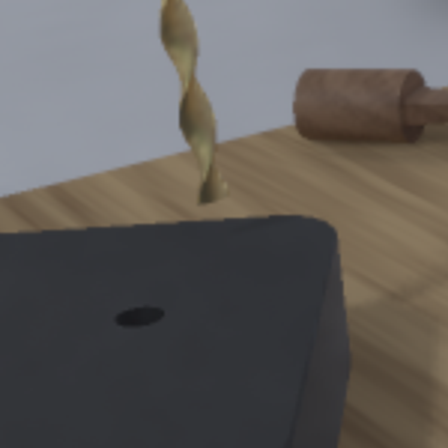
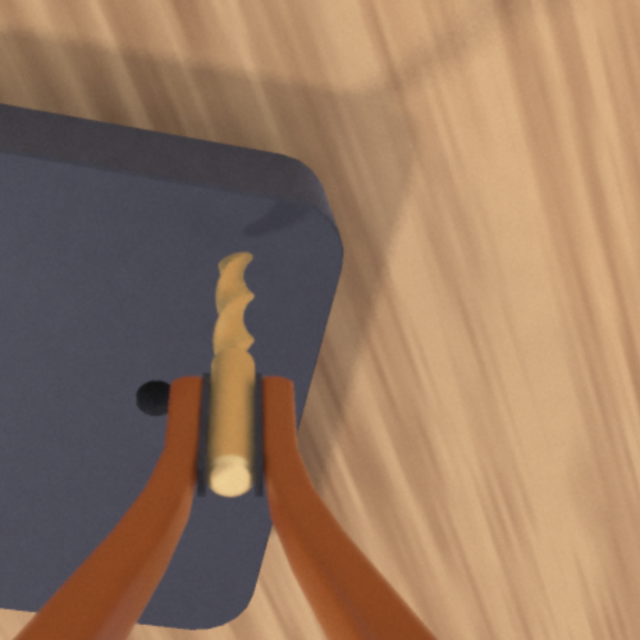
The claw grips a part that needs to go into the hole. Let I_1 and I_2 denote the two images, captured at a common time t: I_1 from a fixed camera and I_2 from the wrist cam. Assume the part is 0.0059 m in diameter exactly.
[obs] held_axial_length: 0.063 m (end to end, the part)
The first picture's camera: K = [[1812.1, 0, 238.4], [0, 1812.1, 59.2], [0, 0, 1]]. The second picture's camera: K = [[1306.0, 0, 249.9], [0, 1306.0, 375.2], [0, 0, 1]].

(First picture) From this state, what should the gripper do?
Tilt the part's rear end 5° right, pivoting on its leading end. Shift the part 13.5 mm left and 28.8 mm towards the camera. Then slide it straight in.
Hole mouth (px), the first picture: [139, 316]
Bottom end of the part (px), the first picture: [214, 199]
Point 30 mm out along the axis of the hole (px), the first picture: [112, 118]
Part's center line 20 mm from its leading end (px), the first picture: [188, 80]
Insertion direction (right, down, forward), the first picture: [0.11, 0.96, 0.25]
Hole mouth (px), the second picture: [156, 398]
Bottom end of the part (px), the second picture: [235, 261]
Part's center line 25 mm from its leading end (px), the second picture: [233, 331]
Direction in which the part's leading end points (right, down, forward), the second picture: [0.00, -0.48, 0.88]
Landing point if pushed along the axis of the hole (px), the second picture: [232, 244]
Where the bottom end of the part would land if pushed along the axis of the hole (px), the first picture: [218, 237]
